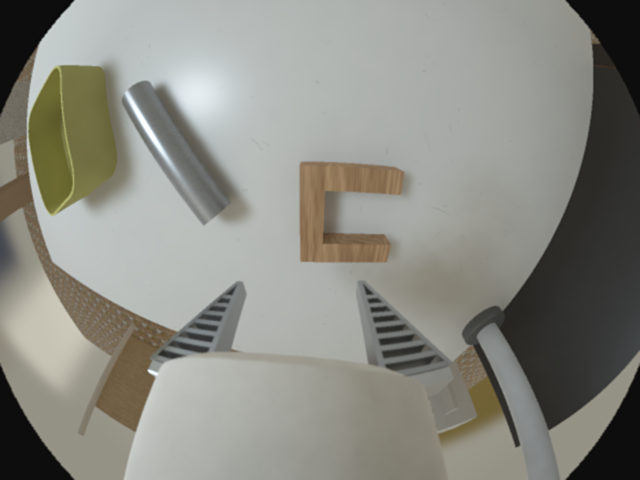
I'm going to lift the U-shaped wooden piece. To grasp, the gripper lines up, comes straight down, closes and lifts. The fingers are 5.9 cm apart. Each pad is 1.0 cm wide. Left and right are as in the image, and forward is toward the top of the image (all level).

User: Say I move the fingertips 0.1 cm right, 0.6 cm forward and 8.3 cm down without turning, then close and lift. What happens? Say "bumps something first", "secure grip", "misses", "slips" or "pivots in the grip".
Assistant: secure grip

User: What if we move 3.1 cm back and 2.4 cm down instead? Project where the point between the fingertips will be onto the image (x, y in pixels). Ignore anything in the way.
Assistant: (304, 298)

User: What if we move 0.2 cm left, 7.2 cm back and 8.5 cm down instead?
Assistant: (306, 284)

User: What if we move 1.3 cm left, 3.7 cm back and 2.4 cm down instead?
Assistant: (286, 304)

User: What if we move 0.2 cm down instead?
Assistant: (299, 286)
